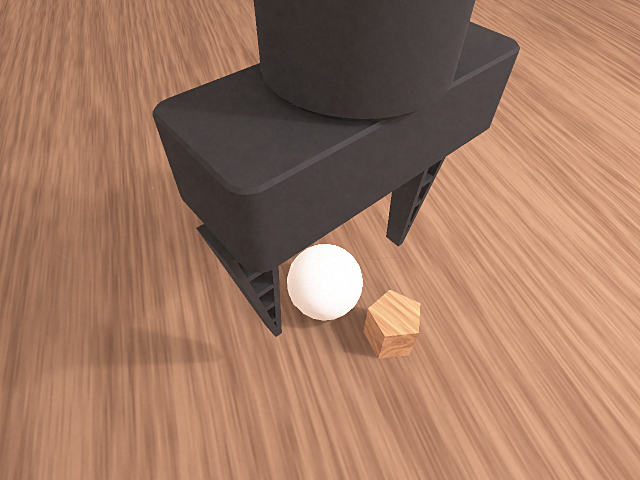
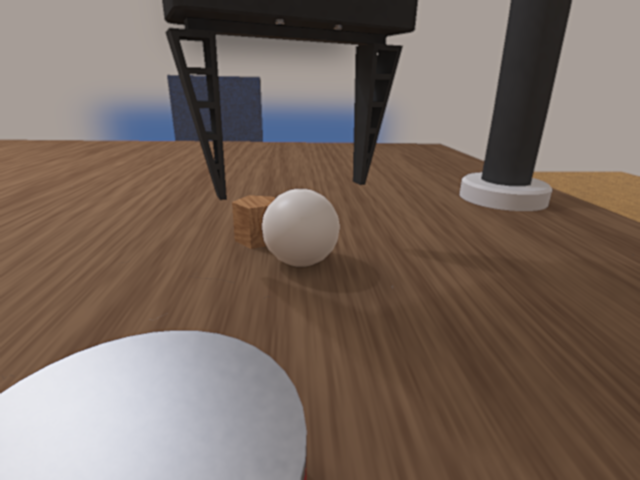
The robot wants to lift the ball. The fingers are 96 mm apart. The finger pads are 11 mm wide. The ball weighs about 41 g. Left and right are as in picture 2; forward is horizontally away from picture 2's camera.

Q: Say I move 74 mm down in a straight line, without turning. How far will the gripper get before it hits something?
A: About 47 mm
